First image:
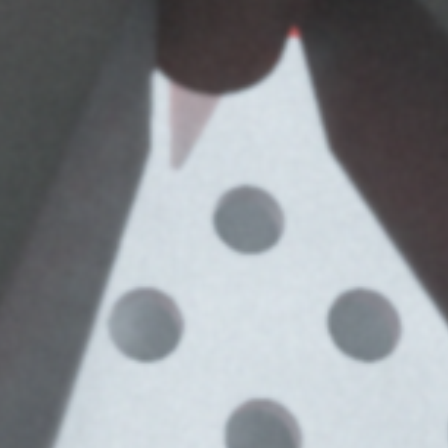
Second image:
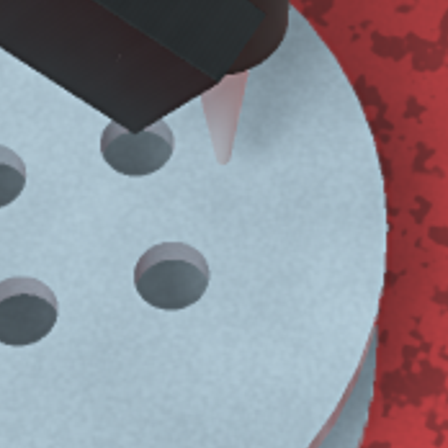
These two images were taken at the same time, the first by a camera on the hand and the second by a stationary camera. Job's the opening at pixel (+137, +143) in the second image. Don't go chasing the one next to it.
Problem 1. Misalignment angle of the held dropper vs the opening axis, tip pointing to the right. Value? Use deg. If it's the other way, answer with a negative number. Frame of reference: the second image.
0

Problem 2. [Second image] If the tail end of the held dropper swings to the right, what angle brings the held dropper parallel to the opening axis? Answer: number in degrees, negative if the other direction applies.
0

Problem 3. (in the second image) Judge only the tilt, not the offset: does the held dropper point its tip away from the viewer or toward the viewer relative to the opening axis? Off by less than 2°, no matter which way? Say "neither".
neither

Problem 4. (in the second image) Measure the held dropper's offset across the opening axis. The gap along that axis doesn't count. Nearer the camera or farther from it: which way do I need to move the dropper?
Farther from it.
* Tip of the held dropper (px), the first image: x=176, y=163
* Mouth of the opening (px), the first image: x=145, y=324
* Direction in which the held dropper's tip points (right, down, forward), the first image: [-0.08, 0.53, 0.84]
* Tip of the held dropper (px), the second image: x=223, y=158
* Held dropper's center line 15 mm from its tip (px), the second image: x=221, y=87
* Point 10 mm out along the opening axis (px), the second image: x=133, y=99
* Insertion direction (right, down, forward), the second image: [-0.04, 0.51, 0.86]
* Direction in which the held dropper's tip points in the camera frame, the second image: [-0.04, 0.51, 0.86]
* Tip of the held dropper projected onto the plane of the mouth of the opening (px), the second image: x=224, y=213
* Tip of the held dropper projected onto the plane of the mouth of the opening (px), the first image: x=164, y=210
